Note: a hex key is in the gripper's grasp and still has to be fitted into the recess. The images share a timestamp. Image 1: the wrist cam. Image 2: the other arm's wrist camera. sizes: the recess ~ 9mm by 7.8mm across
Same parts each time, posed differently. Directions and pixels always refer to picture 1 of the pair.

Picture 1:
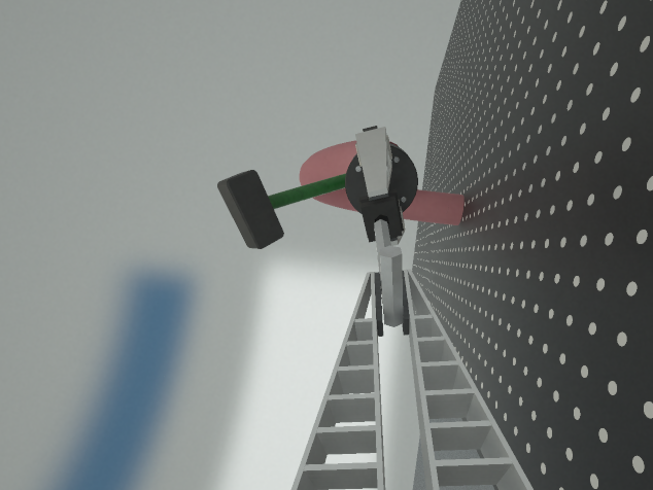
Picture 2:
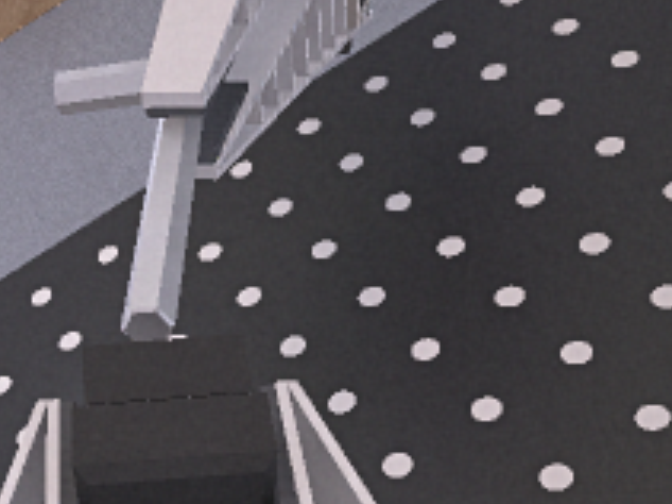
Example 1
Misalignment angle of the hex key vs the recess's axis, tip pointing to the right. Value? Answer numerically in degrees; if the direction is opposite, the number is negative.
-3
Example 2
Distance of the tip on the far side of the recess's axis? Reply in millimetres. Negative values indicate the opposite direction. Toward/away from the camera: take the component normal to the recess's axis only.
-1.6
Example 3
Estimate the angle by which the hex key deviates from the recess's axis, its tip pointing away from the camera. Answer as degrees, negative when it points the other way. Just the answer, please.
-9
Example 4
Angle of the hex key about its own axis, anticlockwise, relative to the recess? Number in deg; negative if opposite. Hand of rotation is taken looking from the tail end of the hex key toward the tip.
-8
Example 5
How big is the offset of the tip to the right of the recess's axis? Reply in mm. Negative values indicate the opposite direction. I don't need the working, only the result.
-0.7
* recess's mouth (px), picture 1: (381, 221)
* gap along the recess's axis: 13.1 mm

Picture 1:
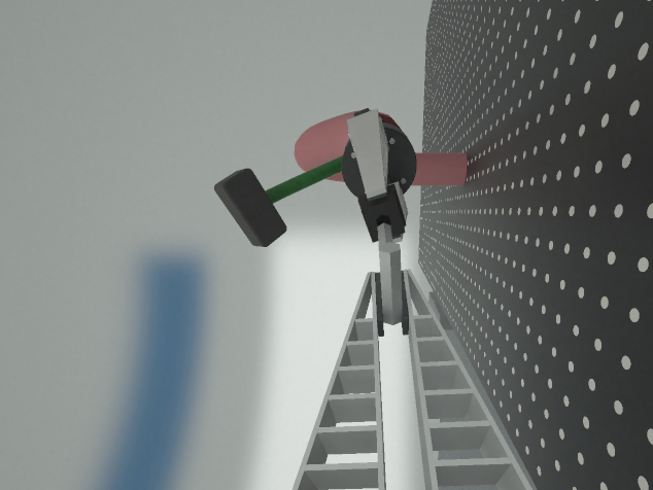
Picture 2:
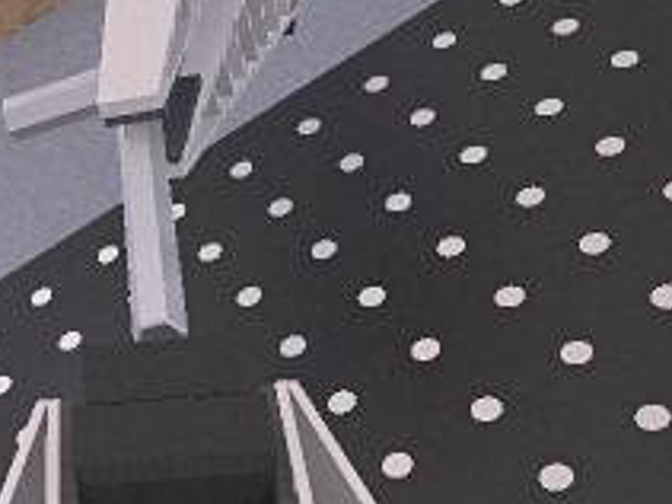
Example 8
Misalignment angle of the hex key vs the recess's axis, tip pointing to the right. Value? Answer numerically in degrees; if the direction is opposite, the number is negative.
0
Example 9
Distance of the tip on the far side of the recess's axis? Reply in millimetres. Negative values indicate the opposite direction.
+0.1
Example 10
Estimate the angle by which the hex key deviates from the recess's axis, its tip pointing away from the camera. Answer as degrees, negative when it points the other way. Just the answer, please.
0
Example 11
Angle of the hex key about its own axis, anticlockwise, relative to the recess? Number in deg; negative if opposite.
-14
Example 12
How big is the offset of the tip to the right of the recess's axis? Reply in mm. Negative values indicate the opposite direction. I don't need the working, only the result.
0.0
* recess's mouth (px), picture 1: (383, 221)
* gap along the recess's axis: 10.7 mm

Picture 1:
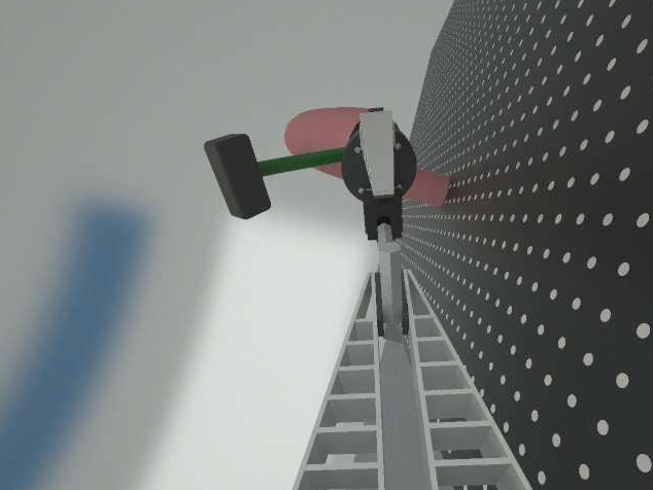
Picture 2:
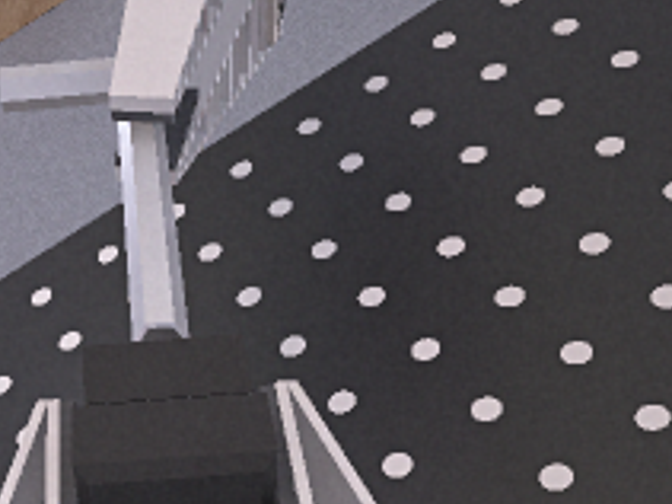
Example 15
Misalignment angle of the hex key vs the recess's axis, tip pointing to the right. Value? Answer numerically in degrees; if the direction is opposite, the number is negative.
0
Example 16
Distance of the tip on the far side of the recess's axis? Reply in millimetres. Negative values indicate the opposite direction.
+0.1
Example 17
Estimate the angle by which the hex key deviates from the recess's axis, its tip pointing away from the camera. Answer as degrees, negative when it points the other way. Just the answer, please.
0
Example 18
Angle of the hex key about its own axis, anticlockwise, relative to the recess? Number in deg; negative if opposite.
0
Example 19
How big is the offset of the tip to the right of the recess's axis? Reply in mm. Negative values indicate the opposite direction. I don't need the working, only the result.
-0.3
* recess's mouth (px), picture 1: (383, 222)
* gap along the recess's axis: 9.9 mm

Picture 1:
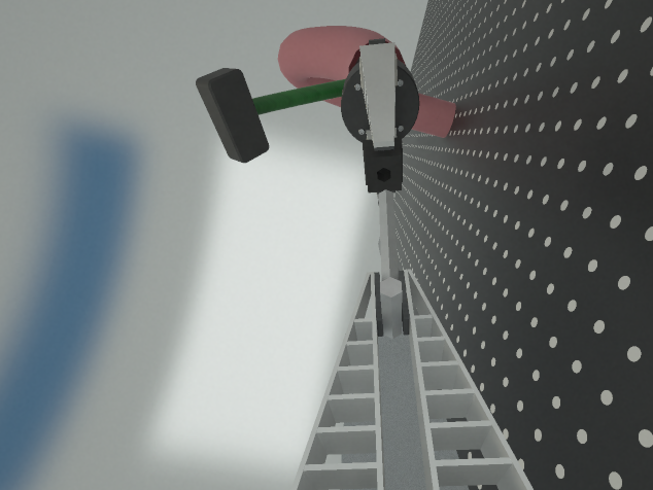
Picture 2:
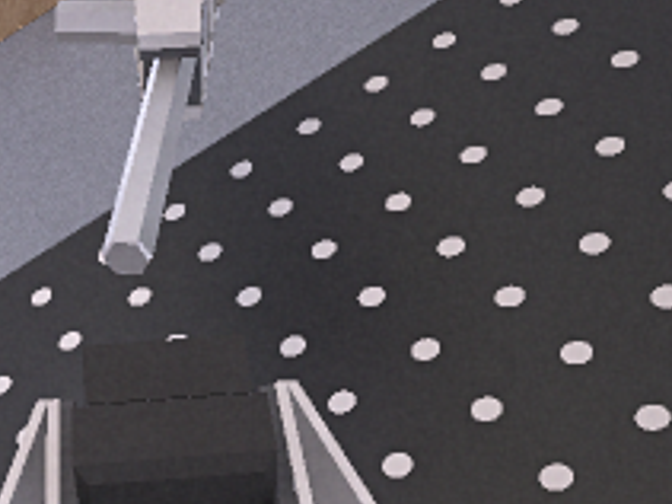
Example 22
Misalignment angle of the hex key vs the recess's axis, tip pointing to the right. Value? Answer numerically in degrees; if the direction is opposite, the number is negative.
+1
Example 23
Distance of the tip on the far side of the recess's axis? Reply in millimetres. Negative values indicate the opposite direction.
-4.1
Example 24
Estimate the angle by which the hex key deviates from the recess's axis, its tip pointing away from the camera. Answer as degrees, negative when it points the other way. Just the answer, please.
-12
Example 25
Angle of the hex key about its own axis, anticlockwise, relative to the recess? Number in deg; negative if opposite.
0
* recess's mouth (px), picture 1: (384, 174)
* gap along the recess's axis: 30.7 mm
